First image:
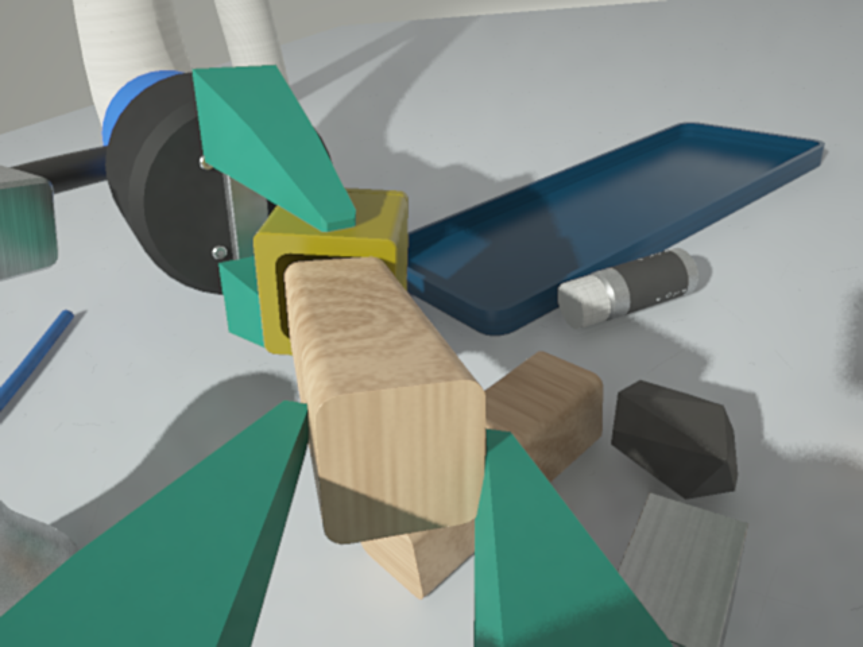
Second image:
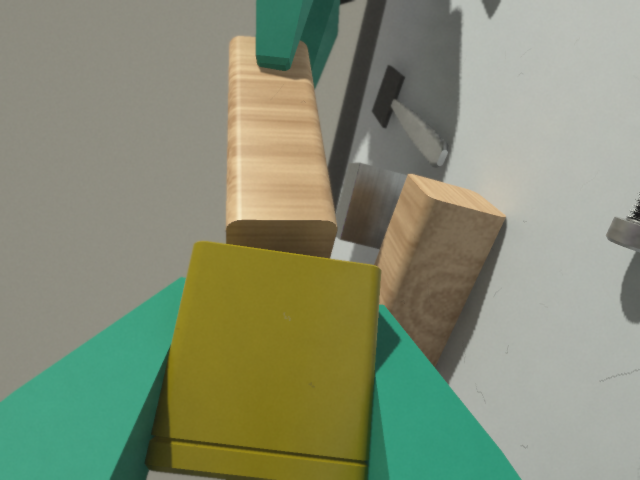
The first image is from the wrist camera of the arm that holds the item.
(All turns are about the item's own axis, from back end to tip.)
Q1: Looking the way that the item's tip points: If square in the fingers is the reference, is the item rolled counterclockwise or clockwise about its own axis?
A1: Counterclockwise
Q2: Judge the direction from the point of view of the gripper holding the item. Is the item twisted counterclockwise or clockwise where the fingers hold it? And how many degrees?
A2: Counterclockwise, 9.1 degrees
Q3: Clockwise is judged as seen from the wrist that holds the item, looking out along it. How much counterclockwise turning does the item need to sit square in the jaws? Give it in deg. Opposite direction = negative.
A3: -9.1
